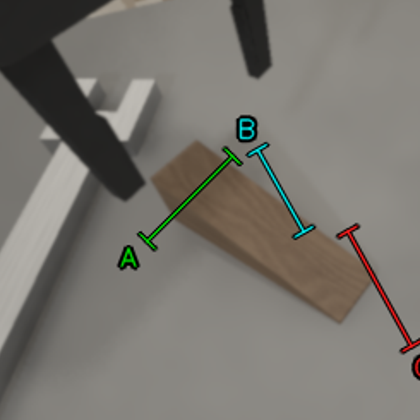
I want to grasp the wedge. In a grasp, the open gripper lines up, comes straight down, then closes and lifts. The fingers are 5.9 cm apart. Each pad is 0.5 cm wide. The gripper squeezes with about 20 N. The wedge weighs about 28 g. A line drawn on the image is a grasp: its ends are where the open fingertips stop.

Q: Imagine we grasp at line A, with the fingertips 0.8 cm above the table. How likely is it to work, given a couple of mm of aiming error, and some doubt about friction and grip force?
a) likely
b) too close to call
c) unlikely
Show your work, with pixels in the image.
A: Open fingertips: (147, 241) and (232, 156)
Way in: clear.
The fingers overlap it by 2.3 cm from their tips.
Width at the pads: 2.7 cm
Once gripped, the pads press on it head-on.
Weight: about 28 g
Center of mass: (244, 220), 3.3 cm horizontally from the middle of where it's gripped
The pads can hold that.
Answer: a
